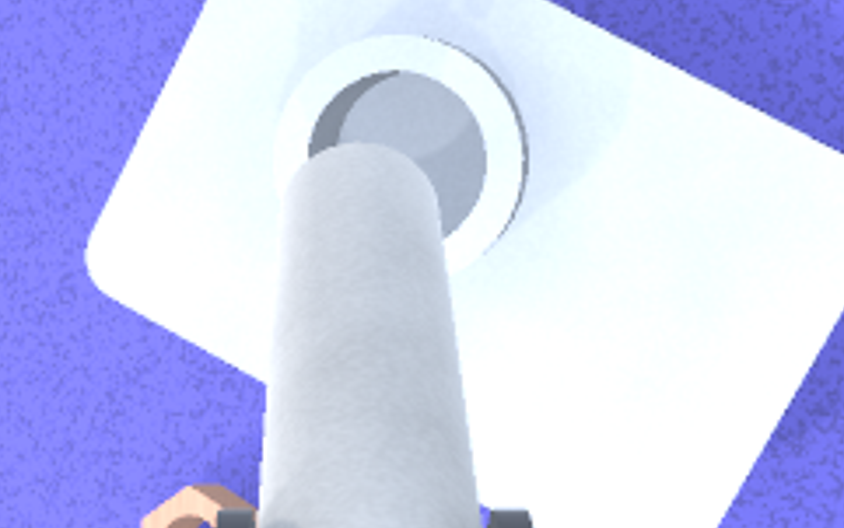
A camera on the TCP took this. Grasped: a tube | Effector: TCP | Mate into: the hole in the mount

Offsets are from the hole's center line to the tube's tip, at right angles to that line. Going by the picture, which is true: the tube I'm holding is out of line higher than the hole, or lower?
lower
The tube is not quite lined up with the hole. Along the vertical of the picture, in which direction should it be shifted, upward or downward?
Upward
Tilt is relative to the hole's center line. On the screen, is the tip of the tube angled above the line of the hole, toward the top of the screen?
Yes
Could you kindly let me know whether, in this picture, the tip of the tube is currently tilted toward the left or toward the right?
The tip is tilted toward the left.
